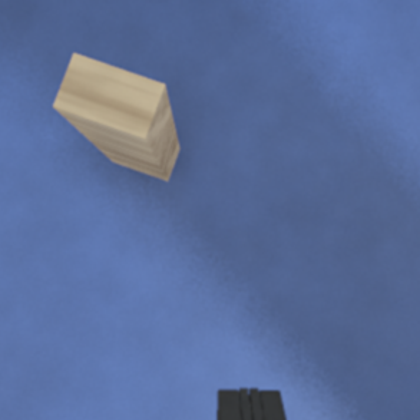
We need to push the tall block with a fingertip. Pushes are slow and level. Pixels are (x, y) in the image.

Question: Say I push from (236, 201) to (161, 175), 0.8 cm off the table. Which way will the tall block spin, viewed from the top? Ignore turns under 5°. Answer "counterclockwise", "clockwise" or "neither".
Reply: clockwise
